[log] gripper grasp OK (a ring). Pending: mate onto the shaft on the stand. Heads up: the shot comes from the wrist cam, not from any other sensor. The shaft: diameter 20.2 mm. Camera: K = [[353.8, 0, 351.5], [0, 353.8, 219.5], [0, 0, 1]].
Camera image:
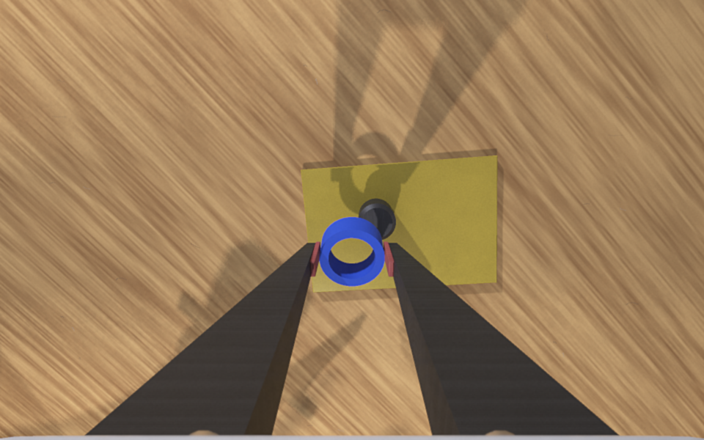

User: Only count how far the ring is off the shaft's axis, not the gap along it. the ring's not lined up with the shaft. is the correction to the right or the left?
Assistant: to the right
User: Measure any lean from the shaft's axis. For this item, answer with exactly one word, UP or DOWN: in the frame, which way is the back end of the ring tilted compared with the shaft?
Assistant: DOWN
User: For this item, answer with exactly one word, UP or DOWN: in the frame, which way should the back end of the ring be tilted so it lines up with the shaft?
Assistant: UP
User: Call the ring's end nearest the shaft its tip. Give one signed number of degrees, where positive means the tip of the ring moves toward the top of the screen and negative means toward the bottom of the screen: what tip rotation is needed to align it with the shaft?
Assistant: -13
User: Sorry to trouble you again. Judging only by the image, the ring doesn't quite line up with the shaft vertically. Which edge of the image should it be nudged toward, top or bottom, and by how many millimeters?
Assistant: Top, 8.9 mm
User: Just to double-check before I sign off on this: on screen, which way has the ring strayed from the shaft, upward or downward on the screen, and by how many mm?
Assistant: Downward, 8.9 mm
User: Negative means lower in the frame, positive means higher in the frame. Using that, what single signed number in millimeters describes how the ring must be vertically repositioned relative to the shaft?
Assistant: +8.9 mm
